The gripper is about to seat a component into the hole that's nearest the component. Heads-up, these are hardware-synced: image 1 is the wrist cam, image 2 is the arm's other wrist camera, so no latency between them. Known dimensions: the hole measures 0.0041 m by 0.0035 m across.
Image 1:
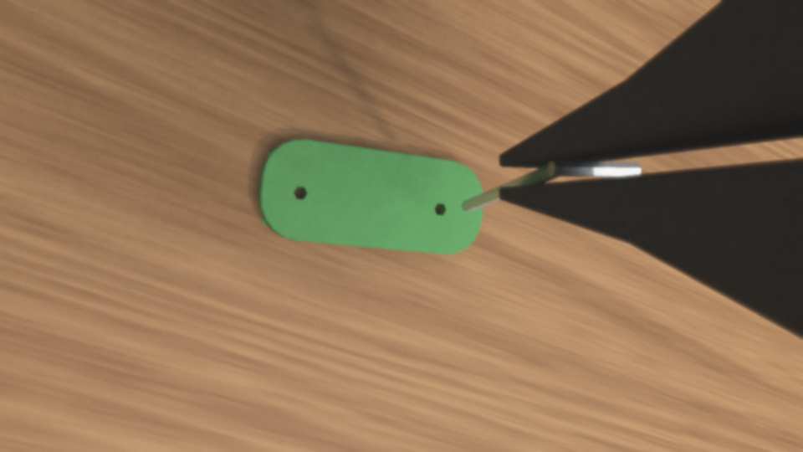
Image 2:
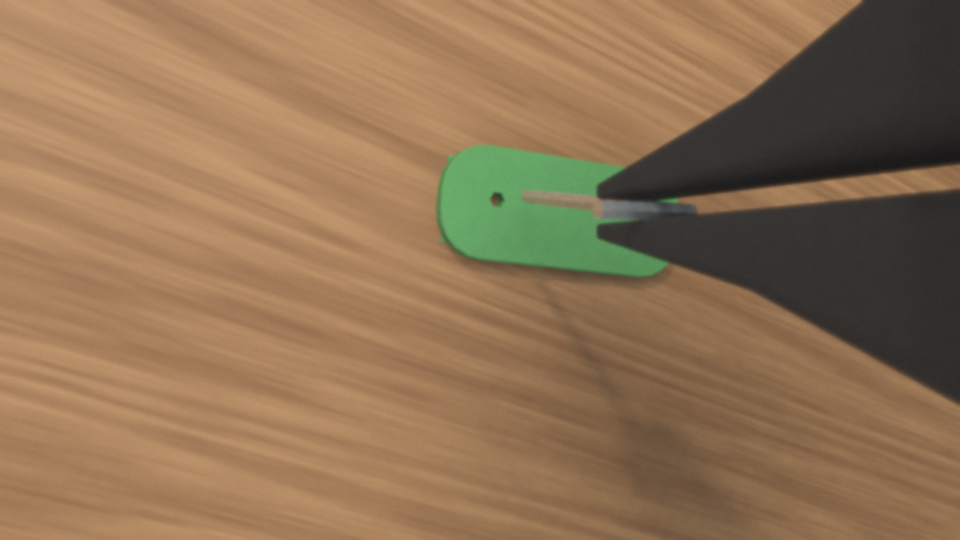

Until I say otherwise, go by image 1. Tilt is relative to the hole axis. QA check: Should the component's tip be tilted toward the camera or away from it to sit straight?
The tip should be tilted 6° toward the camera.
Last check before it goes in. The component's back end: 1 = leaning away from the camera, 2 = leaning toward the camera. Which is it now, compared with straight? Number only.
2
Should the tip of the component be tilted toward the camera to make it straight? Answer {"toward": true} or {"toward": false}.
{"toward": true}
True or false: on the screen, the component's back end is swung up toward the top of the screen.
True
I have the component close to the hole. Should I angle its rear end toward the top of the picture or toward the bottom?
Bottom
